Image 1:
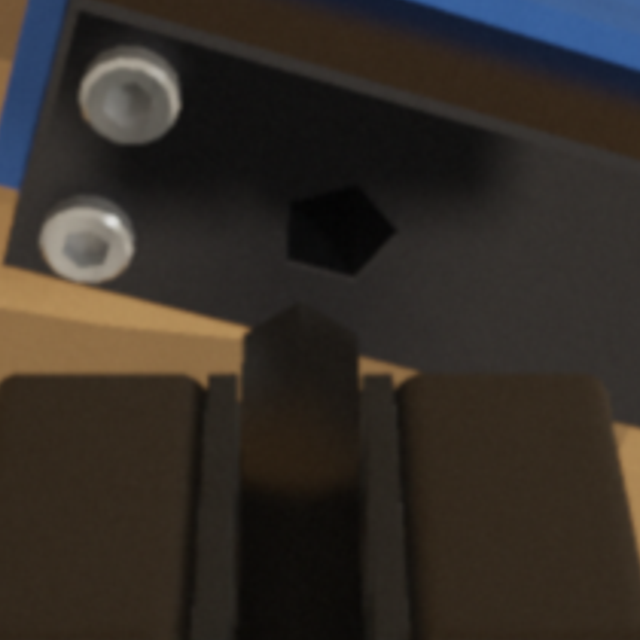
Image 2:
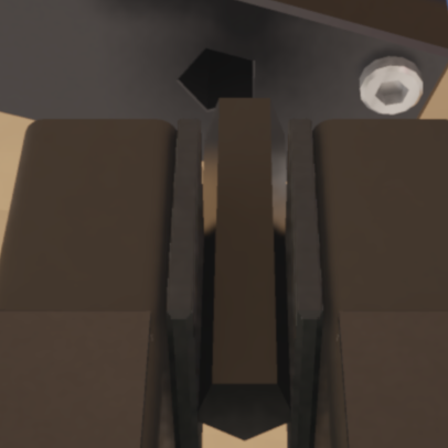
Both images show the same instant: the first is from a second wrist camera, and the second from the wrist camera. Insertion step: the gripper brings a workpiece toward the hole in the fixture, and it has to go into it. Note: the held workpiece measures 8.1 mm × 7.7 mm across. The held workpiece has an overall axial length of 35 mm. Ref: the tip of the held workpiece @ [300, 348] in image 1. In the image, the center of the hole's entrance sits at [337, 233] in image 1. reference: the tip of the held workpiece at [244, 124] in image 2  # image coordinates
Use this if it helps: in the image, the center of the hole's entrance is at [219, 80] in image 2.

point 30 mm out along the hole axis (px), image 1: [345, 521]
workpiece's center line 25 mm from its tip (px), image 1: [300, 614]
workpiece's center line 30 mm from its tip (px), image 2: [244, 361]
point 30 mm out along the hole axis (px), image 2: [214, 288]
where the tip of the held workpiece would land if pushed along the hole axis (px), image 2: [244, 62]
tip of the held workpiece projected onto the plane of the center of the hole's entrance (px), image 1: [300, 261]
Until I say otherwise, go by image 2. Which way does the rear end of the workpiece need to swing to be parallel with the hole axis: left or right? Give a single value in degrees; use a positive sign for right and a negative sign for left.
0
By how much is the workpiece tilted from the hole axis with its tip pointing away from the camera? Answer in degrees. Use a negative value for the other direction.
0
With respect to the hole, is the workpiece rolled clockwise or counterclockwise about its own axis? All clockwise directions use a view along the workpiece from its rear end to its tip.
counterclockwise
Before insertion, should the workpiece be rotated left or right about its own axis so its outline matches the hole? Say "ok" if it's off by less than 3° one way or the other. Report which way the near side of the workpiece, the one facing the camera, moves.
right
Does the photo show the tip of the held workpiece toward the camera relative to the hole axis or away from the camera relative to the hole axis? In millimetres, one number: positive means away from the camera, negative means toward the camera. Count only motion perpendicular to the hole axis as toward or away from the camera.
-3
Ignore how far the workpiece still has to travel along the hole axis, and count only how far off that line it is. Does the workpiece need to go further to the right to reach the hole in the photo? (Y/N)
N
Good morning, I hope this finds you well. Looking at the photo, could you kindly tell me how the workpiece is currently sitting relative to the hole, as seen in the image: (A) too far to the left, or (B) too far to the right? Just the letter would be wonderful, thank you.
B
